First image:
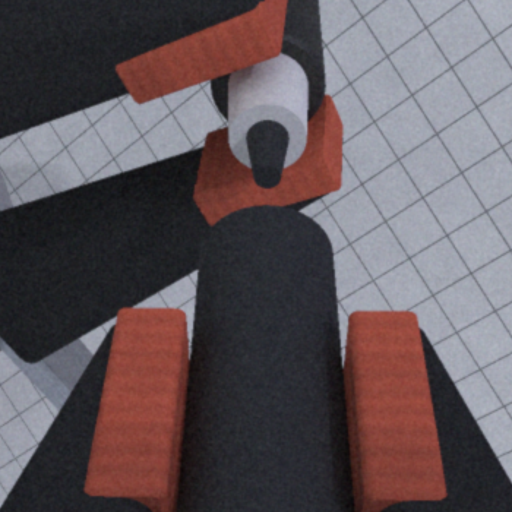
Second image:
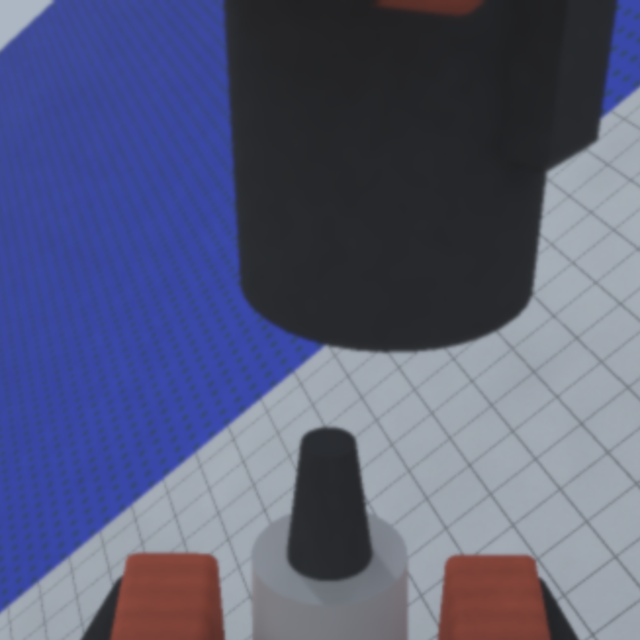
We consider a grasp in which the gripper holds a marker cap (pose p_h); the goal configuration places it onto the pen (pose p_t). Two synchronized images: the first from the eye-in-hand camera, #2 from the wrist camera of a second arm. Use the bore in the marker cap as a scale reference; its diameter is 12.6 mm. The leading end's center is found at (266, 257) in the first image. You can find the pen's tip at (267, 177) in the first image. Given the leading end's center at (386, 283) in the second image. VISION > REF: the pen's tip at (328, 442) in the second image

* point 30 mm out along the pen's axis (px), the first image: (265, 343)
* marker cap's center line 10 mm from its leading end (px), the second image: (391, 100)
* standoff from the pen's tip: 11.7 mm
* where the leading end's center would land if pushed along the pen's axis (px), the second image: (382, 455)
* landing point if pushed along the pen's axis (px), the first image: (266, 200)
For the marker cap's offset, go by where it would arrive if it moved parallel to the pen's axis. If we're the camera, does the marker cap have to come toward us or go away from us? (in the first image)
toward us
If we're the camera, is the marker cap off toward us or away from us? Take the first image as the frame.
away from us
